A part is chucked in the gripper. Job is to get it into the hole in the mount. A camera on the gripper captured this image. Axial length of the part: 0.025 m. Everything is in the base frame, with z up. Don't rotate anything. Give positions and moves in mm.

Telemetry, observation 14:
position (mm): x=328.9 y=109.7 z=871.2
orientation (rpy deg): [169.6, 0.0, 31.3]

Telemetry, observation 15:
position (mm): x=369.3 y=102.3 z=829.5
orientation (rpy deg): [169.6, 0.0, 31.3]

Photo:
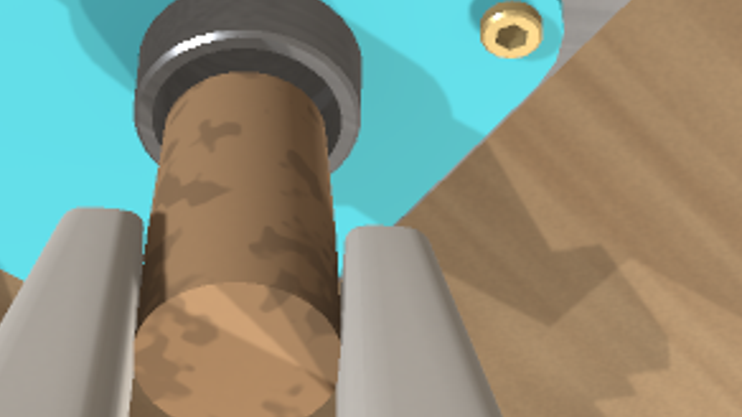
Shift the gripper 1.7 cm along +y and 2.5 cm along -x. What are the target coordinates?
x=344.3 y=119.3 z=829.5

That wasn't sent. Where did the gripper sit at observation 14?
x=328.9 y=109.7 z=871.2
